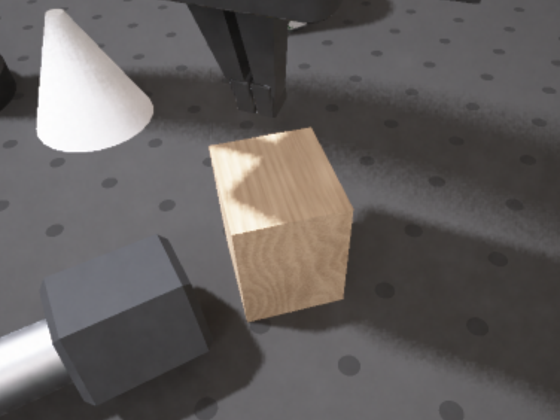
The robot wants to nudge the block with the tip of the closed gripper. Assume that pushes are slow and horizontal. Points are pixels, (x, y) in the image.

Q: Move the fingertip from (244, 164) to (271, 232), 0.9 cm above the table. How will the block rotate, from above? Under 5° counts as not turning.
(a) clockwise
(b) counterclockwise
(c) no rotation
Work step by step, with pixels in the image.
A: In the image, it goes mostly down.
The center of mass is at (278, 225). Projected to the push's height, it's at (280, 254).
The push's line passes through the center of mass.
Pushing down, through the center of mass, slides it with almost no turn.
Answer: c
